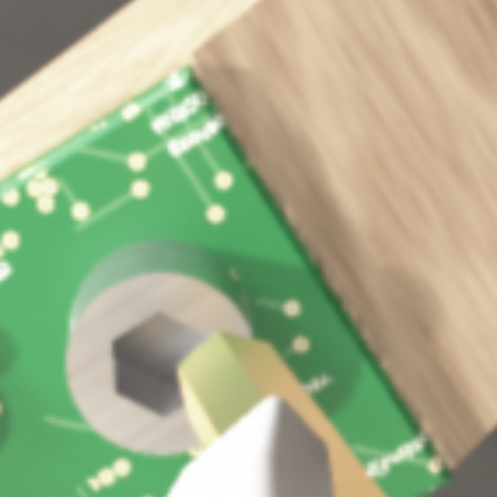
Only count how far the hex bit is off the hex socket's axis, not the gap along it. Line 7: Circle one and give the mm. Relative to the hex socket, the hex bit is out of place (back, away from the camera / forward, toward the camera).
Forward, toward the camera, 2.3 mm
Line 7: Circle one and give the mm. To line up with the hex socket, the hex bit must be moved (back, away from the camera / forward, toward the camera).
Back, away from the camera, 2.3 mm
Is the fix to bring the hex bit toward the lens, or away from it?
Away from the lens, 2.3 mm.
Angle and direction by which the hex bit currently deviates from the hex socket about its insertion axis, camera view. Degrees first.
11° counterclockwise
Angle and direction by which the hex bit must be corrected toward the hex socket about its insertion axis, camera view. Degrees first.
11° clockwise
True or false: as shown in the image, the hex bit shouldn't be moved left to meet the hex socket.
False
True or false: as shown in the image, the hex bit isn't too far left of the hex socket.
True
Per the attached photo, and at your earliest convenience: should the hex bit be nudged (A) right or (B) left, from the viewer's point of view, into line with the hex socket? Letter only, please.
B
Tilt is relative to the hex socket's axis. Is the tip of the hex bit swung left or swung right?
It's swung left.
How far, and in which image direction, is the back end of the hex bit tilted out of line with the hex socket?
8° to the right
